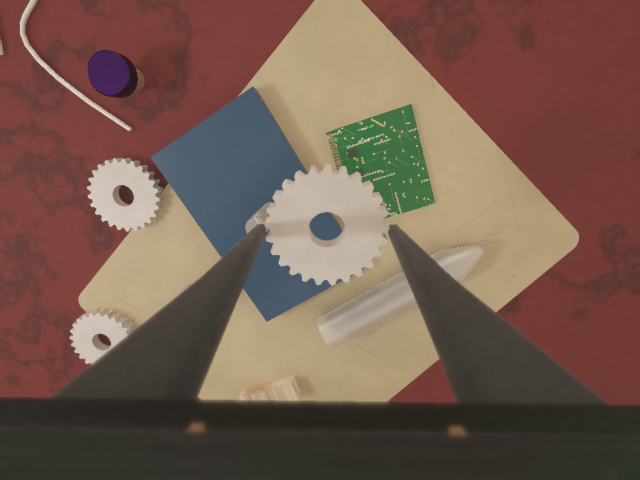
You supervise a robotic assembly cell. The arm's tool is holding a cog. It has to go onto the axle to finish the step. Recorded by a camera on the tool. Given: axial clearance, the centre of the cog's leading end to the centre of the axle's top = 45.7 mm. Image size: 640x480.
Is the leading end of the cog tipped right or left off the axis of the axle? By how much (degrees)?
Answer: left, 2 degrees
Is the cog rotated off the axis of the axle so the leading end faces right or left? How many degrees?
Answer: left, 2 degrees
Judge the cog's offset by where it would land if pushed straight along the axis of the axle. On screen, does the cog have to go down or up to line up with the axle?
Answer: Down
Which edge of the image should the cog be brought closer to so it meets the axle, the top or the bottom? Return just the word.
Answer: bottom
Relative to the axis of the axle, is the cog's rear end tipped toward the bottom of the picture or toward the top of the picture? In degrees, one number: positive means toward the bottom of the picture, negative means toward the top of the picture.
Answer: 5
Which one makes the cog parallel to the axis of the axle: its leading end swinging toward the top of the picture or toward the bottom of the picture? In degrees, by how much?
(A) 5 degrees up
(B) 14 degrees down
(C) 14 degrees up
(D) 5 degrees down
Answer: D
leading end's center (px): (326, 224)
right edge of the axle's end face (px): (266, 228)
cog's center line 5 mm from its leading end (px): (326, 227)
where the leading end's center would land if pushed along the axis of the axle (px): (329, 204)
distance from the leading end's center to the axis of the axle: 44 mm
